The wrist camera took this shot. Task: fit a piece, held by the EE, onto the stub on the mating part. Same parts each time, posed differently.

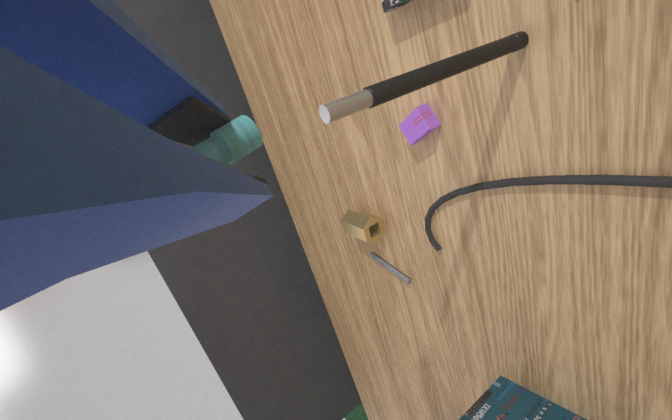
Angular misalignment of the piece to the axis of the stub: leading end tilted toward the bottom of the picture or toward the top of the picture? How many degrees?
up, 10.1°
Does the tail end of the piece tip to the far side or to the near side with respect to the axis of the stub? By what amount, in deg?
near side, 5.8°
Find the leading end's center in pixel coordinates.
(251, 130)
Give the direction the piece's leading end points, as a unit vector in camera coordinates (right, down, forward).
[0.68, -0.58, 0.45]
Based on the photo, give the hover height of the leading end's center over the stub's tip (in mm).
26.8 mm

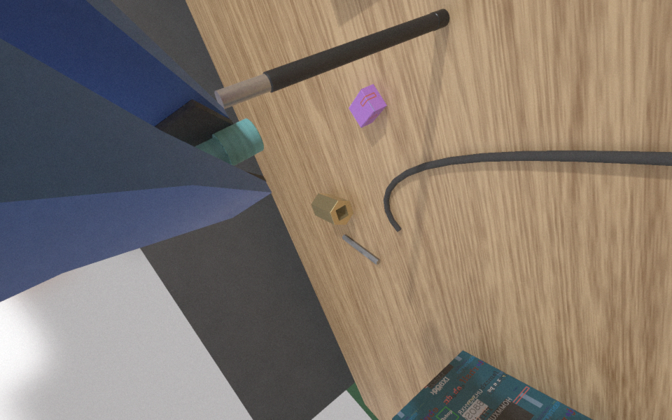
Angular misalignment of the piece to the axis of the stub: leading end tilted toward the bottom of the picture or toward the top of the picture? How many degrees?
up, 3.5°
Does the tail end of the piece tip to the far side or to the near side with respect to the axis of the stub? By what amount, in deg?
far side, 1.4°
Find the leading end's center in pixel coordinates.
(254, 134)
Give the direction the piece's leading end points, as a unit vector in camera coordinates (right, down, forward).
[0.78, -0.51, 0.35]
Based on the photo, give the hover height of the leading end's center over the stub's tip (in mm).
0.5 mm

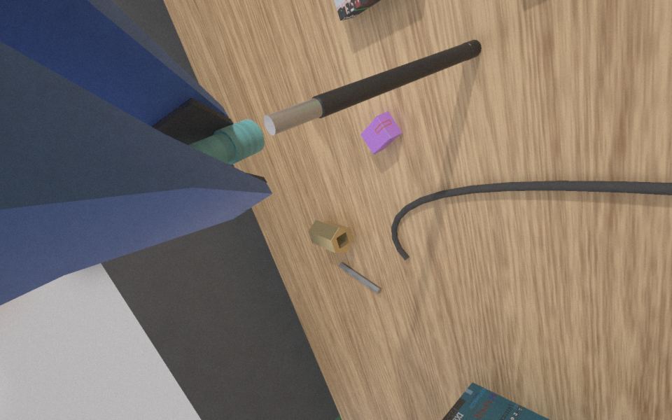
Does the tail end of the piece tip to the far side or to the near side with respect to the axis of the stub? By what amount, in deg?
near side, 14.1°
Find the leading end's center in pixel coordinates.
(253, 135)
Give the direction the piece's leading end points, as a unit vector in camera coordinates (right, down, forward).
[0.58, -0.47, 0.67]
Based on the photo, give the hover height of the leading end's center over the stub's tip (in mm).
5.8 mm

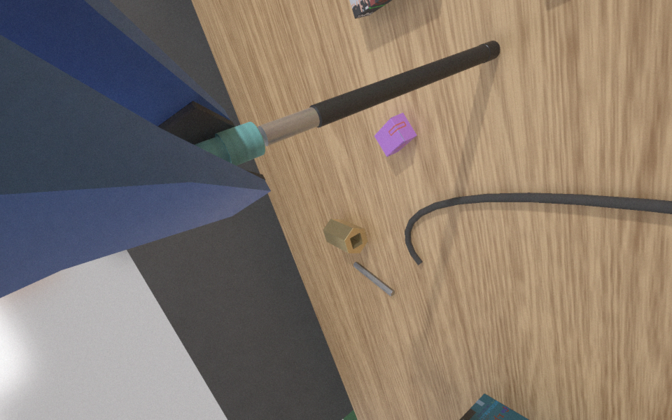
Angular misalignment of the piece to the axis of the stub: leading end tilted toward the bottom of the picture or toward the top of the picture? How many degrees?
0.0°
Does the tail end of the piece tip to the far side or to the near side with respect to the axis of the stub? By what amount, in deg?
0.0°
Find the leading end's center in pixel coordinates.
(257, 138)
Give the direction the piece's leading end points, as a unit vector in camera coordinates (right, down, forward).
[0.80, -0.43, 0.42]
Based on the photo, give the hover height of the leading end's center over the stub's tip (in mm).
2.1 mm

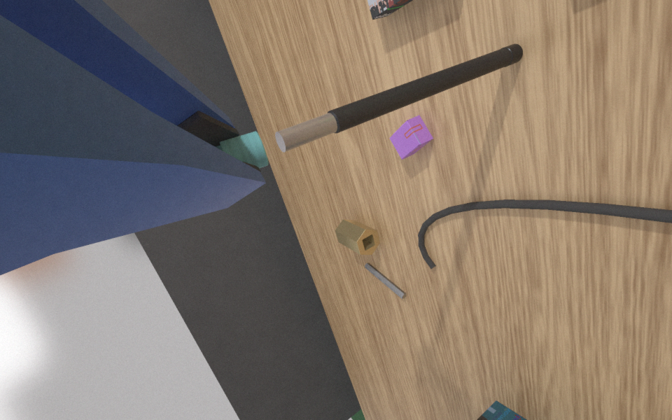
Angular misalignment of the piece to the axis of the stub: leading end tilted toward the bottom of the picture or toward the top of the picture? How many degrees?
down, 3.1°
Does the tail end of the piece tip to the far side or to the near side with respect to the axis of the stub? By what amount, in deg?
far side, 9.7°
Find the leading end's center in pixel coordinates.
(262, 148)
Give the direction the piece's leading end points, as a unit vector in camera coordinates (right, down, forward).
[0.90, -0.35, 0.25]
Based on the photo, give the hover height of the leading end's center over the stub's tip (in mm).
6.3 mm

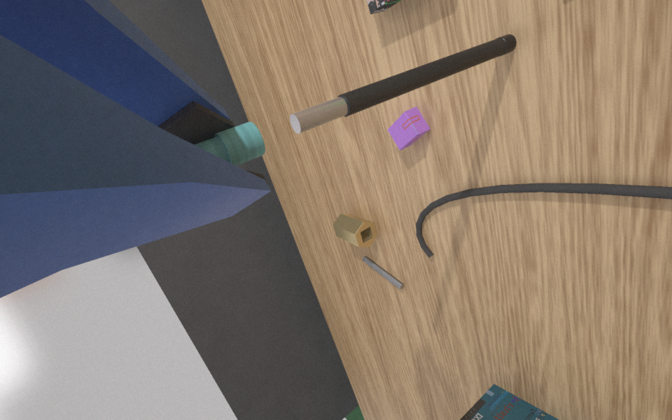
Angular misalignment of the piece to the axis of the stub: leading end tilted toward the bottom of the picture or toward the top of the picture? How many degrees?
0.0°
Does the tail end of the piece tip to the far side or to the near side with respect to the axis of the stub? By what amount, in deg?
0.0°
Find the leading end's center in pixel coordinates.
(257, 138)
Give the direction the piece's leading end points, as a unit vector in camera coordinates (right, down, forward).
[0.80, -0.43, 0.42]
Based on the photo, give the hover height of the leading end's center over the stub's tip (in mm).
14.3 mm

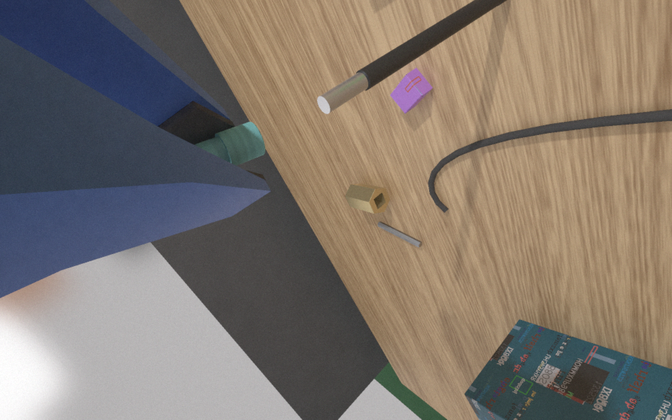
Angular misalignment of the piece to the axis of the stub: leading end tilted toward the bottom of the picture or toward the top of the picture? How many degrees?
down, 10.2°
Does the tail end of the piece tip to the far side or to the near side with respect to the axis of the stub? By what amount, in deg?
far side, 0.1°
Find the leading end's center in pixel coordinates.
(257, 138)
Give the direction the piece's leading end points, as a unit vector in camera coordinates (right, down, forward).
[0.80, -0.43, 0.42]
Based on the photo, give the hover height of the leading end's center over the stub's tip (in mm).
28.9 mm

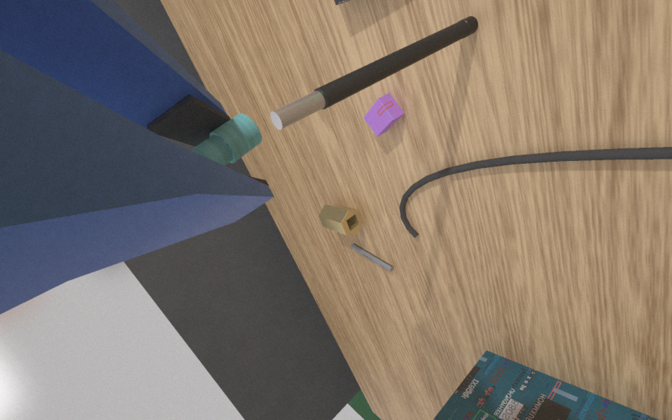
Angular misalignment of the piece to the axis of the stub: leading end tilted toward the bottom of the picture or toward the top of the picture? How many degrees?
up, 7.9°
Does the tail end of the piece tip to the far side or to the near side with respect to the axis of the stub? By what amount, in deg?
near side, 4.8°
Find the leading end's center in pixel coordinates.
(250, 128)
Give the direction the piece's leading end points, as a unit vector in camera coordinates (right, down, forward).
[0.62, -0.63, 0.47]
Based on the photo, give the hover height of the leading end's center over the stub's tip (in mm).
11.7 mm
